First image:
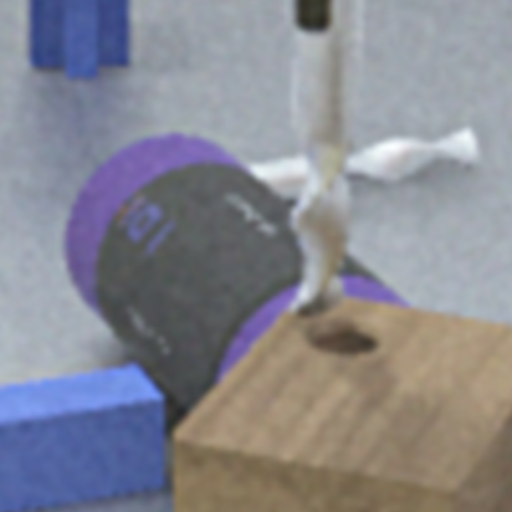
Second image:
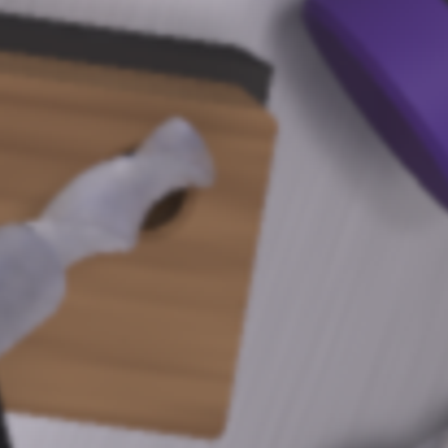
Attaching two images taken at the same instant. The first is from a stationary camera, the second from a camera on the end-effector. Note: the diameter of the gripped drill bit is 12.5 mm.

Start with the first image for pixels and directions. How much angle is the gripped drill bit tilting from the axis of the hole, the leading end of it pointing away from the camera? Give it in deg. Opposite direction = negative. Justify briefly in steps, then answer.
If it were straight, the gripped drill bit would be seen about 66° from end-on
It's seen about 37° from end-on
Its rear end leans 66 - 37 = 29° towards the camera, so its leading end points away from the camera
So: 29
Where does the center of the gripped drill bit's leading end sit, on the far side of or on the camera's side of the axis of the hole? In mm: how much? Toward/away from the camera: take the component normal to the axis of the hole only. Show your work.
The first image: leading end at [317, 304], hole at [345, 337]
The second image: leading end at [191, 152], hole at [145, 192]
Let g be the gap along the axis, d the offset away from the first image's camera, and s the offset to the right in the first image
s ≈ -6.0 mm
In the first image it looks 6.7 mm out along the axis: 0.91 g + 0.42 d = 6.7
In the second image it looks 9.2 mm across the axis (right is positive): 0.97 d - 0.24 s = 9.2
Solving: g = 3.7 mm, d = 8.0 mm
So: 8.0 mm to the far side
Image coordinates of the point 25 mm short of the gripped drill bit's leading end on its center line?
[320, 228]
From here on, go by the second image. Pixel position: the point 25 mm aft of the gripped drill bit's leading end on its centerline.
[127, 196]
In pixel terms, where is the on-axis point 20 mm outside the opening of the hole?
[158, 221]
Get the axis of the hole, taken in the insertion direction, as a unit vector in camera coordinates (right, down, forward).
[0.01, -0.15, 0.99]
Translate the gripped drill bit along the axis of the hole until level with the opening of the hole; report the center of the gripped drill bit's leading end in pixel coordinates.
[188, 147]
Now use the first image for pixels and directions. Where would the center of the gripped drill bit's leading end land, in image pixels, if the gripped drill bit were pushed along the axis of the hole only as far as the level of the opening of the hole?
[316, 320]
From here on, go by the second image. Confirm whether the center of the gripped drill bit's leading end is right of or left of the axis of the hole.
right
